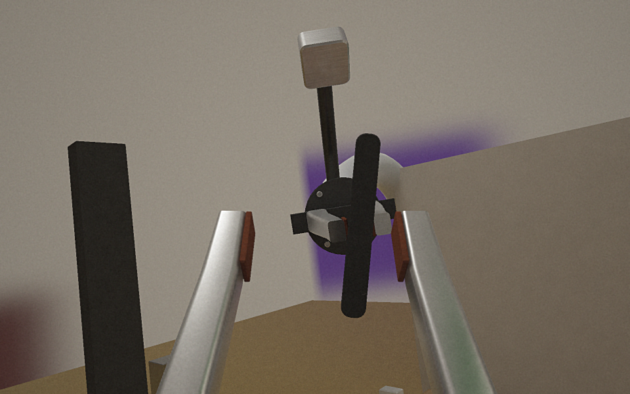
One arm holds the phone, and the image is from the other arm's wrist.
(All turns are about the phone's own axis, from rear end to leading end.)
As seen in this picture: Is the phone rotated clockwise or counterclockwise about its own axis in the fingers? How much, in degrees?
14.4 degrees clockwise
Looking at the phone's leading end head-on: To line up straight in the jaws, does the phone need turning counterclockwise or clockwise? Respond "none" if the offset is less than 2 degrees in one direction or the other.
counterclockwise
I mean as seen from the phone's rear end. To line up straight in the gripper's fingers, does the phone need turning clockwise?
yes
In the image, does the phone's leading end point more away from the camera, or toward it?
toward
